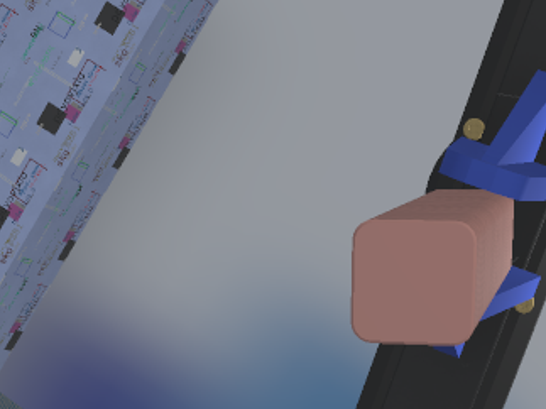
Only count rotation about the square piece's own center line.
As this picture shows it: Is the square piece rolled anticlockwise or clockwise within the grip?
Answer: Anticlockwise
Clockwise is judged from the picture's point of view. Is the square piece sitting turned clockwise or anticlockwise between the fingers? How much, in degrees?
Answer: Anticlockwise, 18.5°
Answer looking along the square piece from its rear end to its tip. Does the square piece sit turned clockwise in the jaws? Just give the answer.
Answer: Yes
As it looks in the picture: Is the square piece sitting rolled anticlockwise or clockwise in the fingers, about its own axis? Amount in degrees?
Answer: Anticlockwise, 18.5°
